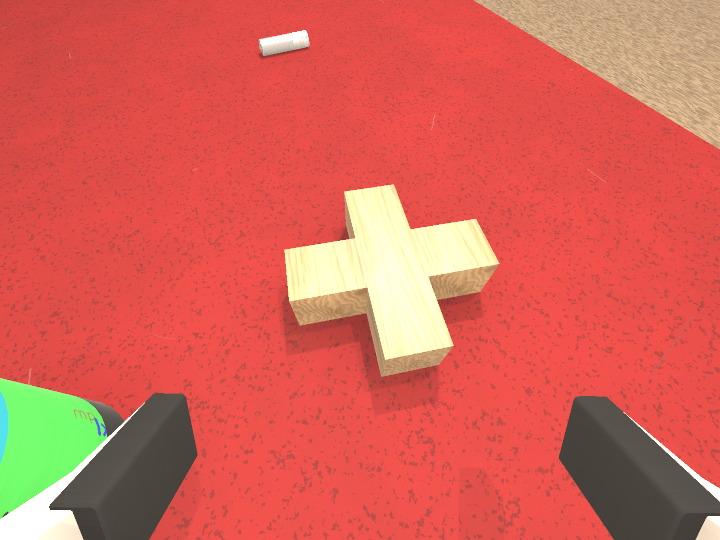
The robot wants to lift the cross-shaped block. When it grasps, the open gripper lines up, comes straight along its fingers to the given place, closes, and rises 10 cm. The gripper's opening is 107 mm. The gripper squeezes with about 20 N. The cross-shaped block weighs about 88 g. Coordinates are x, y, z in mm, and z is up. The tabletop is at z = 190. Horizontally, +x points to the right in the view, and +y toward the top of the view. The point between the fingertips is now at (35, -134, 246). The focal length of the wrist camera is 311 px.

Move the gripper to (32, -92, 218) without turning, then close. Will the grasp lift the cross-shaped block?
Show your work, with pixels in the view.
Open fingertips: (242, 325) and (488, 326)
Their height above the table: 28 mm
Way in: clear.
The fingers overlap it by 11 mm from their tips.
Width at the pads: 29 mm
Once gripped, the pads press on it head-on.
Weight: about 88 g
Center of mass: (388, 272)
The pads can hold that.
Answer: Yes

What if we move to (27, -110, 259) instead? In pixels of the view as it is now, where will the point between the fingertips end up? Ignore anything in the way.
(350, 332)

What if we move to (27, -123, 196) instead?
(353, 412)

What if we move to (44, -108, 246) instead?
(401, 341)

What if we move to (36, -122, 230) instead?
(376, 396)
